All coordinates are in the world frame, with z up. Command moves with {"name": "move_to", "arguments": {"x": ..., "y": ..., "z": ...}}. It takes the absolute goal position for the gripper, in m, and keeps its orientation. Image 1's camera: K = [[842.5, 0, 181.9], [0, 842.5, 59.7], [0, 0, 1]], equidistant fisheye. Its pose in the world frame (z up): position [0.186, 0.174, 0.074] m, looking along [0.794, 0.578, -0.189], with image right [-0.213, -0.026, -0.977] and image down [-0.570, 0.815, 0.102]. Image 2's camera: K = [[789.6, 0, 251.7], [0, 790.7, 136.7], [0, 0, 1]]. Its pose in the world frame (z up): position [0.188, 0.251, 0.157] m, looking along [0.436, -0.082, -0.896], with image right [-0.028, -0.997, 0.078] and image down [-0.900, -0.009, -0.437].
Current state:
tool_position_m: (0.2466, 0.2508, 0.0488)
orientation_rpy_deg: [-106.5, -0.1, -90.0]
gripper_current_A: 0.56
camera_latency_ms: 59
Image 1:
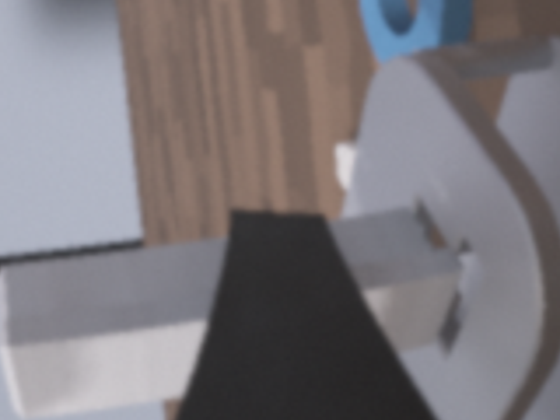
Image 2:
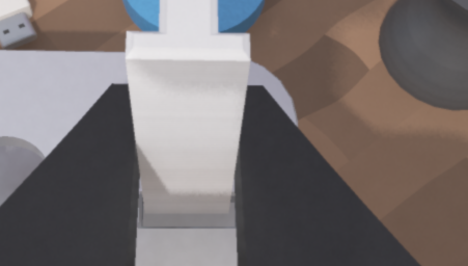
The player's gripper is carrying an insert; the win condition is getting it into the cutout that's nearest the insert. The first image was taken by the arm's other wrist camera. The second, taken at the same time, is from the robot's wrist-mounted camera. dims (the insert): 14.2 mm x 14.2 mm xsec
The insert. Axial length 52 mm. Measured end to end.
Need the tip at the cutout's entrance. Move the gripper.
{"name": "move_to", "arguments": {"x": 0.2458, "y": 0.2504, "z": 0.0486}}
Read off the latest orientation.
[-106.5, -0.1, -90.0]
